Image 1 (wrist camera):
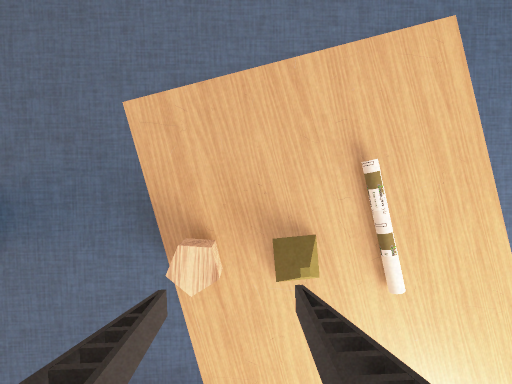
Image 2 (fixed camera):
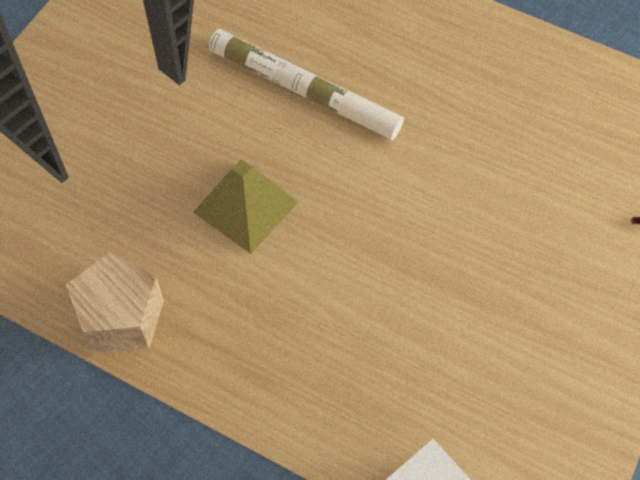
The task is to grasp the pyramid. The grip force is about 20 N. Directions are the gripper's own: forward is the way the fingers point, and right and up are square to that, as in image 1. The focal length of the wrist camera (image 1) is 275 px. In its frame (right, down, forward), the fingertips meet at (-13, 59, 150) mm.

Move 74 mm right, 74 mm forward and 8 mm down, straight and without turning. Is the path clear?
Yes

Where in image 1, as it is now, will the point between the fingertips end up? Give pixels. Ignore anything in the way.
(326, 268)

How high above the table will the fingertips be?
66 mm

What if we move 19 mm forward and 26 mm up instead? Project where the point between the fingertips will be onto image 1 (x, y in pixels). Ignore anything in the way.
(232, 245)

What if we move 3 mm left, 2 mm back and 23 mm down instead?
(227, 345)

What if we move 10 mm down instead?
(232, 318)

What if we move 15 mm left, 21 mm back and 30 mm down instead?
(199, 383)
